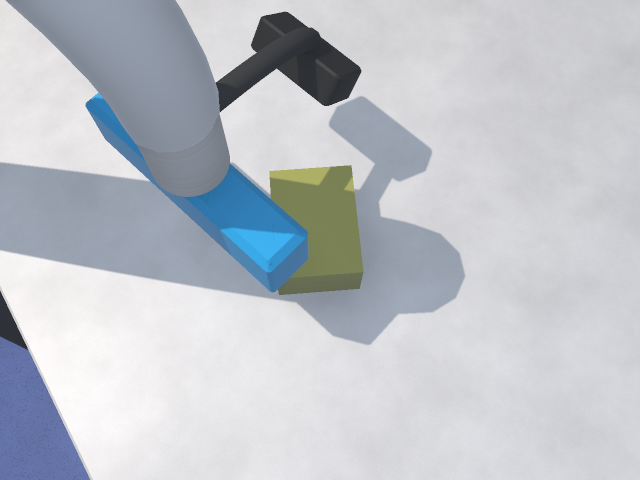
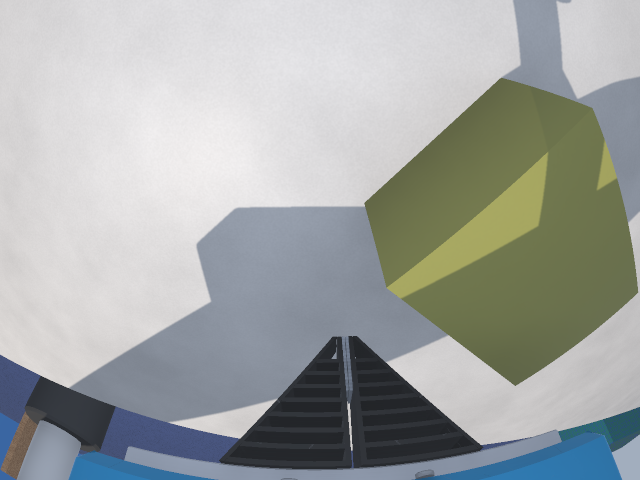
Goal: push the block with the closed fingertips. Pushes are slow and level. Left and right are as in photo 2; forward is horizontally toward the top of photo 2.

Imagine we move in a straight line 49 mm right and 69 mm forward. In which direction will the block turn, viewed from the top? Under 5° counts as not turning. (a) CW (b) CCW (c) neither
a
